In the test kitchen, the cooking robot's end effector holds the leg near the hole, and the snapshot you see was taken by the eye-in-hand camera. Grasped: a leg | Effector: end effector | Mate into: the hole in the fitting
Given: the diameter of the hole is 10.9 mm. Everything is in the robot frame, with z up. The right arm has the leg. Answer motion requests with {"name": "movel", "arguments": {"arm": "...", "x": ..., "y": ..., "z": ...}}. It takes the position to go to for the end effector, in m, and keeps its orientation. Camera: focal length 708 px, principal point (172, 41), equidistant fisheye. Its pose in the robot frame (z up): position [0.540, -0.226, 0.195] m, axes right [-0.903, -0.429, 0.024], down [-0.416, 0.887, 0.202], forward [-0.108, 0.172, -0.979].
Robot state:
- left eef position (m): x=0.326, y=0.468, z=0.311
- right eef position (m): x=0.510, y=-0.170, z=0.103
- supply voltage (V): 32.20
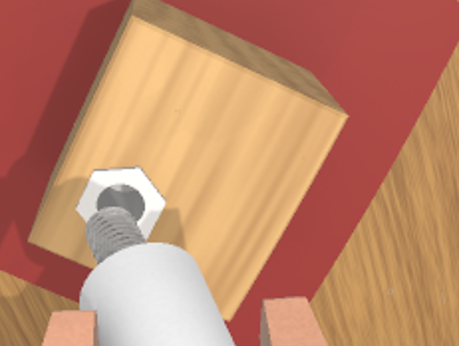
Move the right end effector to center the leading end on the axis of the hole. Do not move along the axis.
{"name": "movel", "arguments": {"arm": "right", "x": 0.506, "y": -0.164, "z": 0.103}}
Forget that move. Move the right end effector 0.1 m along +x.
{"name": "movel", "arguments": {"arm": "right", "x": 0.610, "y": -0.170, "z": 0.103}}
